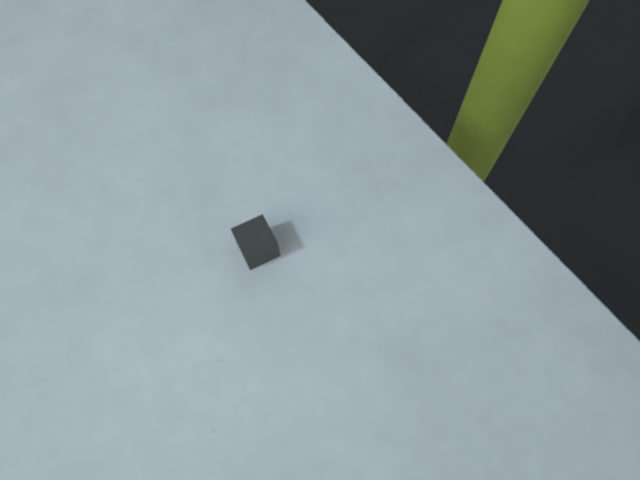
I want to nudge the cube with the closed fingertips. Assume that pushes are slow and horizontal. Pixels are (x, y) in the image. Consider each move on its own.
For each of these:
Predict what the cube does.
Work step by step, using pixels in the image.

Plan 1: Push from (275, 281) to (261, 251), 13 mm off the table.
Center of mass: (256, 242)
The line of the push goes through the center of mass.
That leaves almost no lever to turn it.
Answer: It slides along with almost no turn.

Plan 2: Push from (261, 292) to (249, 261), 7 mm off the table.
Center of mass: (256, 242)
Looking along the push, its line passes 8 mm left of the center of mass.
Pushing on the left turns it clockwise.
Answer: It slides, and turns clockwise by about 45° (seen from above).

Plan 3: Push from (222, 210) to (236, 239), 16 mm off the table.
Center of mass: (256, 242)
Looking along the push, its line passes 10 mm right of the center of mass.
Pushing on the right turns it counterclockwise.
Answer: It slides, and turns counterclockwise by about 45° (seen from above).

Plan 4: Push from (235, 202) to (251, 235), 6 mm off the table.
Center of mass: (256, 242)
The line of the push goes through the center of mass.
That leaves almost no lever to turn it.
Answer: It slides along with almost no turn.

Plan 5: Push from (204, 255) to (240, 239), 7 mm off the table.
Center of mass: (256, 242)
Looking along the push, its line passes 9 mm left of the center of mass.
Pushing on the left turns it clockwise.
Answer: It slides, and turns clockwise by about 45° (seen from above).

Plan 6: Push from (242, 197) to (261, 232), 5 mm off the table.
Center of mass: (256, 242)
Looking along the push, its line passes 6 mm left of the center of mass.
Pushing on the left turns it clockwise.
Answer: It slides, and turns clockwise by about 45° (seen from above).
